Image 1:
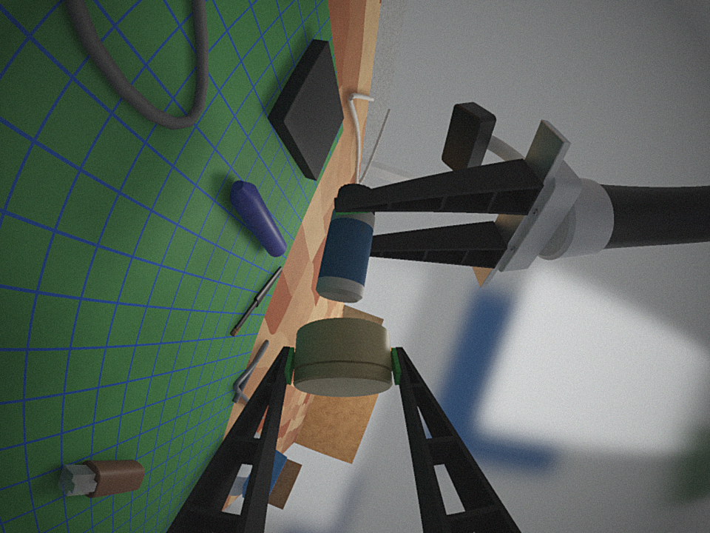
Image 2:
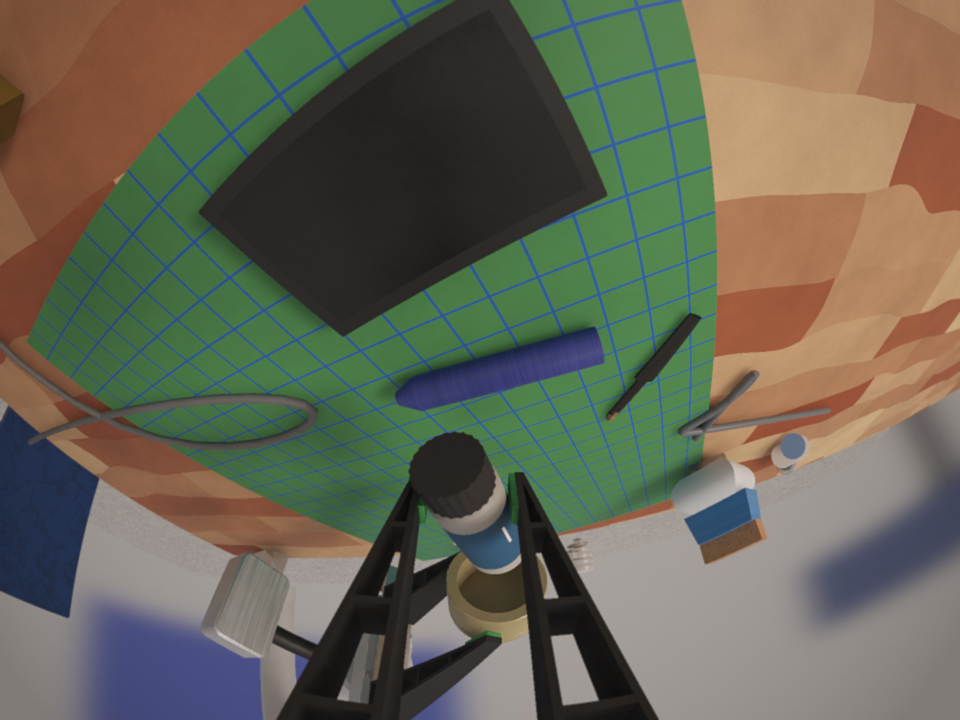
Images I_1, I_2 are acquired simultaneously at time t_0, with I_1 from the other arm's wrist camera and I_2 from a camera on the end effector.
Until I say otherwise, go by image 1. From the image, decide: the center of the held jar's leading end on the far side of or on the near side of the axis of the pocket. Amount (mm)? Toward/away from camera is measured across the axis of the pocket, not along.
0.1 mm to the near side

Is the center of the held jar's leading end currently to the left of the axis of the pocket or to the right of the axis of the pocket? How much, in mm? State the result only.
2.4 mm left

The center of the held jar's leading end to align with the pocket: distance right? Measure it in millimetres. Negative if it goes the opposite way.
2.4

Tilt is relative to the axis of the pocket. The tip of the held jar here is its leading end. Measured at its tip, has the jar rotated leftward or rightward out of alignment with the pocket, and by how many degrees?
Leftward, 9.6°

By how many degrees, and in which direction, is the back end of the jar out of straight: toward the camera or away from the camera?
17.1°, toward the camera

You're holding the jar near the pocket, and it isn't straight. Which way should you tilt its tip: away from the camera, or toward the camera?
toward
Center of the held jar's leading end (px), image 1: (338, 298)
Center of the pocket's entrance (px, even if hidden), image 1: (342, 336)
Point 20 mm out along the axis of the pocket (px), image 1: (343, 299)
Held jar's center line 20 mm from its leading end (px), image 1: (345, 260)
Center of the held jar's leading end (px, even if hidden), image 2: (498, 547)
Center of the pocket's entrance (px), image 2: (497, 578)
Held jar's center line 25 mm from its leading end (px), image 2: (480, 520)
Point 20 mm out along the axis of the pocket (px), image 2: (499, 553)
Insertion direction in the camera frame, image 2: [0.00, 0.88, 0.48]
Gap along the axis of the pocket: 20.6 mm
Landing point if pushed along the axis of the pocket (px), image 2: (496, 573)
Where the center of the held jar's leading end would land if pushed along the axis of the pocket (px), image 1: (337, 336)
